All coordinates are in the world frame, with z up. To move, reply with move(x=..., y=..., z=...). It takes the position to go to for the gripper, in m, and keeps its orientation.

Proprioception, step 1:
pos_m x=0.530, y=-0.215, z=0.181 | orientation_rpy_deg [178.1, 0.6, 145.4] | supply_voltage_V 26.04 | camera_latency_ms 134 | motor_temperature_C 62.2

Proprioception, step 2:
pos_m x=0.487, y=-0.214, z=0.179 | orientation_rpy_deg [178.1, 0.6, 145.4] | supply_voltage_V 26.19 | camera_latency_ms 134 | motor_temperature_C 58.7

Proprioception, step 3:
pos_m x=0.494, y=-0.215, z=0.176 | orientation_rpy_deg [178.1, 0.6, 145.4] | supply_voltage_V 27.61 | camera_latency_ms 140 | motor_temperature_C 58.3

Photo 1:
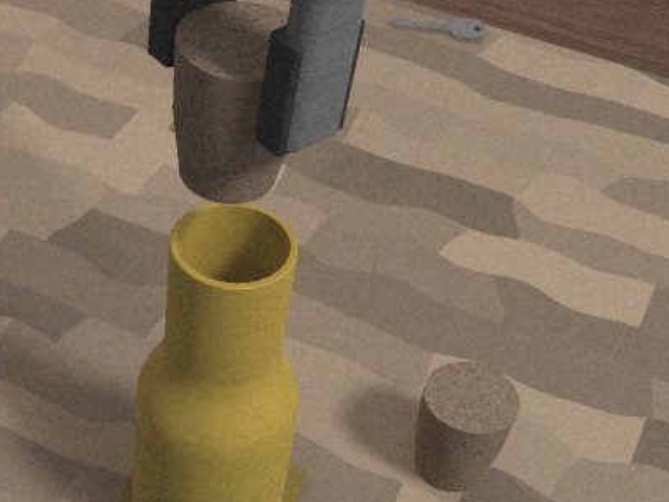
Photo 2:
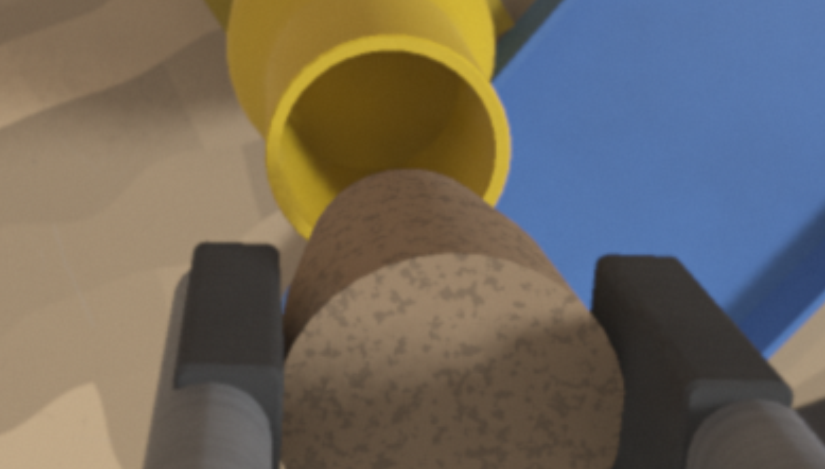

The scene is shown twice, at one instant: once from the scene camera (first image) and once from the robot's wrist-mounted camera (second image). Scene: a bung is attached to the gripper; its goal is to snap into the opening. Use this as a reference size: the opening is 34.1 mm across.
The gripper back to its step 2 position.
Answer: move(x=0.487, y=-0.214, z=0.179)
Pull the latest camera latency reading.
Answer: 140 ms
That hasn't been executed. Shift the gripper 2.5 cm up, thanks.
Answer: move(x=0.494, y=-0.215, z=0.201)
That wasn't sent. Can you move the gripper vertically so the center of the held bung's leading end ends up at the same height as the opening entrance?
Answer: move(x=0.494, y=-0.215, z=0.147)
